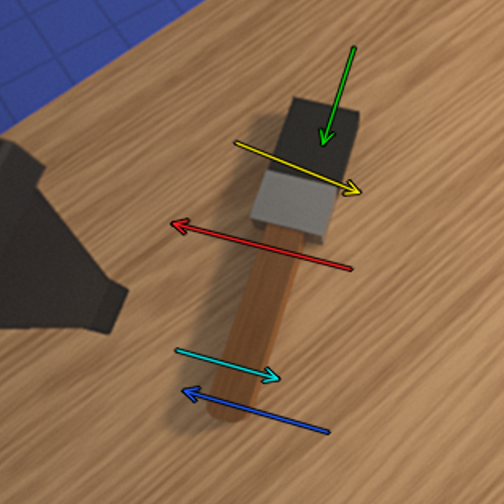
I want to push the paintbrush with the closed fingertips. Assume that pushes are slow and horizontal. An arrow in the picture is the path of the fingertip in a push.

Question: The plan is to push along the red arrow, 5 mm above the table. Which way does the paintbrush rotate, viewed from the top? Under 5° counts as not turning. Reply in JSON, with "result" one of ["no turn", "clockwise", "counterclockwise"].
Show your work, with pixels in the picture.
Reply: The push goes from (350, 269) to (173, 223).
In the picture, it goes mostly left.
The center of mass is at (288, 229).
The push's line passes below the center of mass.
Pushing left, below the center of mass, turns it clockwise.
Answer: {"result": "clockwise"}
